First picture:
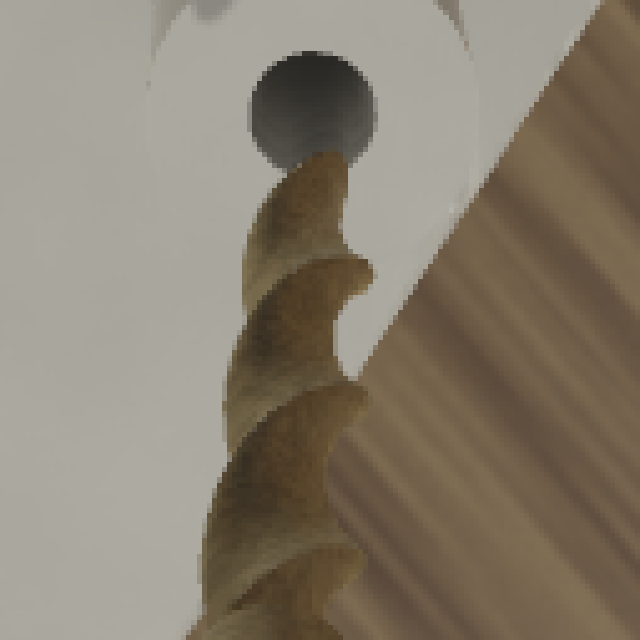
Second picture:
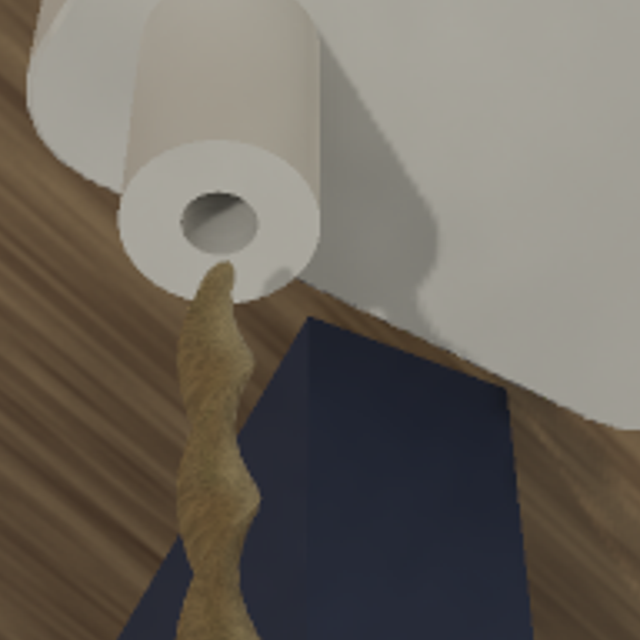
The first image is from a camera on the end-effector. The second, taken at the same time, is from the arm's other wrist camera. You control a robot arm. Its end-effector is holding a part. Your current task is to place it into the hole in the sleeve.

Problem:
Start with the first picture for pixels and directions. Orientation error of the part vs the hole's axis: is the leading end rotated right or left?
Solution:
right

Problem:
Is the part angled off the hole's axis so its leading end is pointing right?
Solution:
yes

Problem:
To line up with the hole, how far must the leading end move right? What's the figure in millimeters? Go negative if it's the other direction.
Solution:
0

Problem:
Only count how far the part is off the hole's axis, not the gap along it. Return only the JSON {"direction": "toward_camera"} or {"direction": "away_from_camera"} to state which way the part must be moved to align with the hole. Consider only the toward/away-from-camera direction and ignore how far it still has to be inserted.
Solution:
{"direction": "toward_camera"}

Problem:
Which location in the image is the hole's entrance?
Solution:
(312,114)

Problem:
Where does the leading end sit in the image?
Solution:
(313,207)

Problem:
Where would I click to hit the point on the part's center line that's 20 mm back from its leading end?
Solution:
(296,406)

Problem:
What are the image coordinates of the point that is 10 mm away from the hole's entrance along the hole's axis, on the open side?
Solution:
(317,193)

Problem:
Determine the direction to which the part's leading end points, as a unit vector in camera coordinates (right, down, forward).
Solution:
[0.03, -0.09, 1.00]

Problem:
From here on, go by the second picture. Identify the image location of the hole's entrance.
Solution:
(219,224)

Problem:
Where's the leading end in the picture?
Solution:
(215,289)

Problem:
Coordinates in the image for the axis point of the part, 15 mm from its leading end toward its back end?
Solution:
(217,446)

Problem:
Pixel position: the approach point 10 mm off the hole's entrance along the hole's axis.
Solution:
(213,316)

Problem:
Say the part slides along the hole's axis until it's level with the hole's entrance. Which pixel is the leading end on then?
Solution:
(220,211)

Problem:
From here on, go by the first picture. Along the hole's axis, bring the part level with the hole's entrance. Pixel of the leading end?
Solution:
(309,140)

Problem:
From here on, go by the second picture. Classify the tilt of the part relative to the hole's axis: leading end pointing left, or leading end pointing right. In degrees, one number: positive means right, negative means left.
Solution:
-3

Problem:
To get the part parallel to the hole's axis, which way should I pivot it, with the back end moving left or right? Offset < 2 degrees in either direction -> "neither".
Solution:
left
